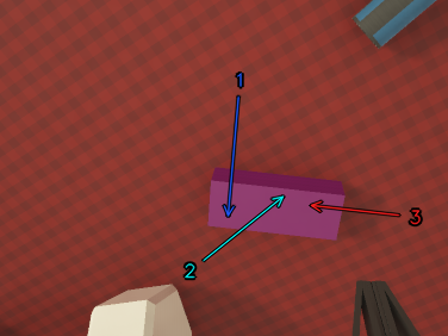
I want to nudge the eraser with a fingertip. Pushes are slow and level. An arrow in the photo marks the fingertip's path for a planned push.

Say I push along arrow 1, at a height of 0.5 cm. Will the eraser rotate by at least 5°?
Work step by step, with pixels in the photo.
The push goes from (238, 96) to (228, 215).
In the photo, it goes mostly down.
The center of mass is at (275, 203).
The push's line passes left of the center of mass.
Pushing down, left of the center of mass, turns it counterclockwise.
Answer: Yes
